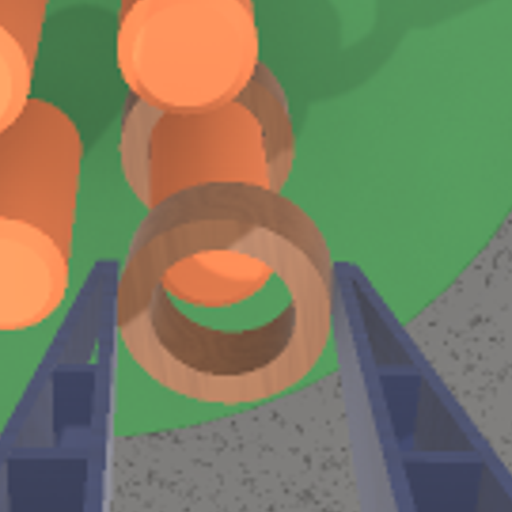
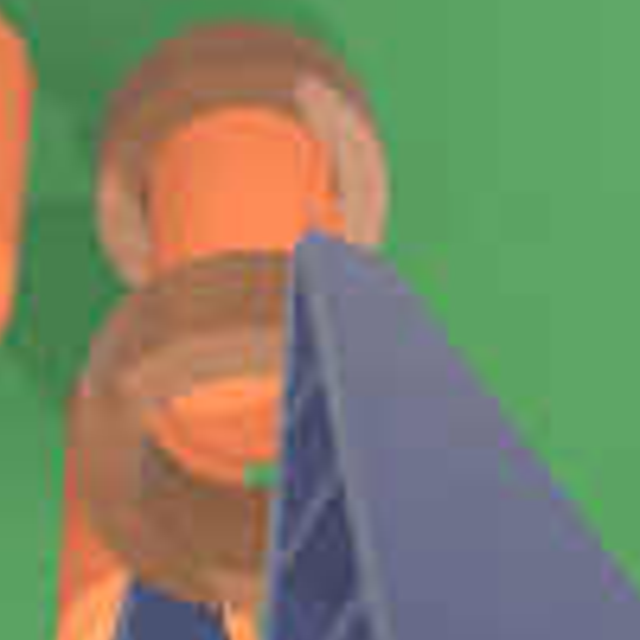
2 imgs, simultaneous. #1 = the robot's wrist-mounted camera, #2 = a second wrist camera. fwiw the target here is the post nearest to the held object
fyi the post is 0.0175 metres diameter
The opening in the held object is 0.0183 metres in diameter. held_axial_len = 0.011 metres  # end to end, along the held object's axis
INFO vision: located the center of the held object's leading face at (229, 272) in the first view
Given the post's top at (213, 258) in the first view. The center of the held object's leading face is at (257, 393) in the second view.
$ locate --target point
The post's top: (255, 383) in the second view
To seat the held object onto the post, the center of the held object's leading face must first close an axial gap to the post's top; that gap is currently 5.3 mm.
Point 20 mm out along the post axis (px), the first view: (218, 338)
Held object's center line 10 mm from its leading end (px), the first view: (222, 312)
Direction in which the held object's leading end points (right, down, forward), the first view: [0.12, -0.53, 0.84]
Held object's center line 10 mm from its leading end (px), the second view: (256, 472)
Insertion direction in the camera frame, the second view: [0.00, -0.53, 0.85]
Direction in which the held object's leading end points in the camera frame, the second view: [0.04, -0.62, 0.78]
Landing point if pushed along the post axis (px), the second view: (255, 360)
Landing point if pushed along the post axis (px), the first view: (227, 253)
